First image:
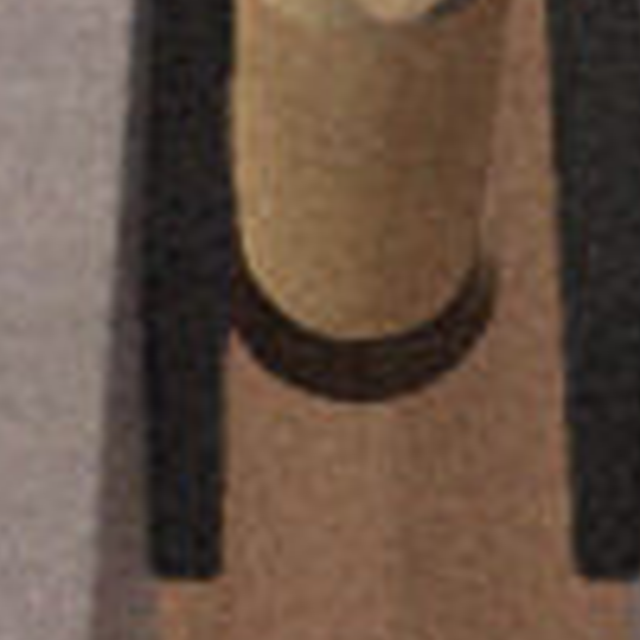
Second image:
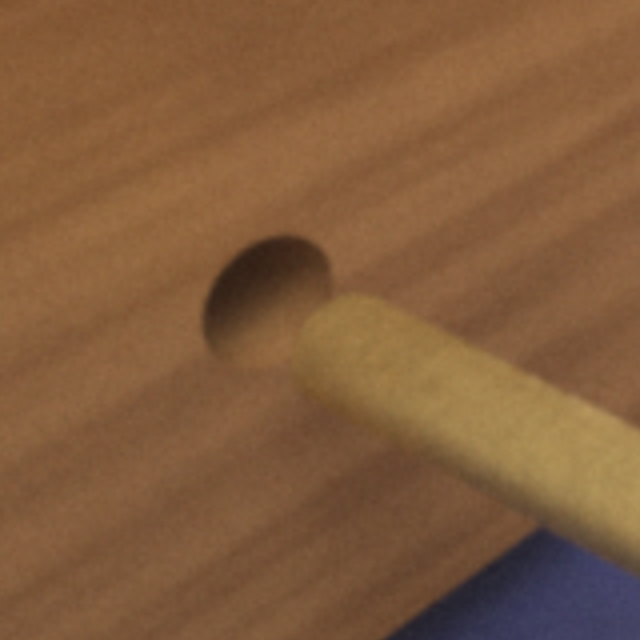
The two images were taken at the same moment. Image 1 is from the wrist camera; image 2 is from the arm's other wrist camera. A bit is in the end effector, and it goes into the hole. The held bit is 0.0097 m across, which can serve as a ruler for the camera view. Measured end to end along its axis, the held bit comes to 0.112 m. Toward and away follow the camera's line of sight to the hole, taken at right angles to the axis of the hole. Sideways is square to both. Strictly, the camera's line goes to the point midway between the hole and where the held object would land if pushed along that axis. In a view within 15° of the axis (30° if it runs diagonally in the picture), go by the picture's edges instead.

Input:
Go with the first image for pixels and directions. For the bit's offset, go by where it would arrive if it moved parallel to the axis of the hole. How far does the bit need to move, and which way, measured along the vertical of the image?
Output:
0.7 mm toward the top

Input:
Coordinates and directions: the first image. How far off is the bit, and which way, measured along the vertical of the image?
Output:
0.7 mm toward the bottom

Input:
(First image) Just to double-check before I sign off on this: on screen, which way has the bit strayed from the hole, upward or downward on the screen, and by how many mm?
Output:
Downward, 0.7 mm
